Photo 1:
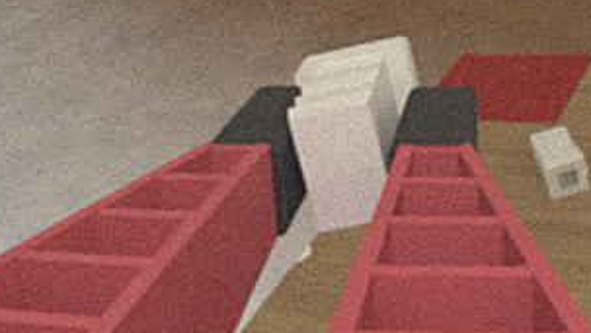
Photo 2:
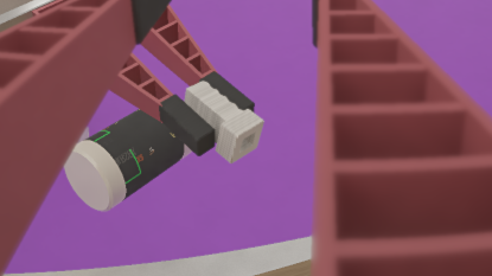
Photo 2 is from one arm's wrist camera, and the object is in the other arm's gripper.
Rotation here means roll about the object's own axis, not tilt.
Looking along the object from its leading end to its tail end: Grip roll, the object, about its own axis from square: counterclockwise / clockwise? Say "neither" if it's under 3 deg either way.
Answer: Clockwise
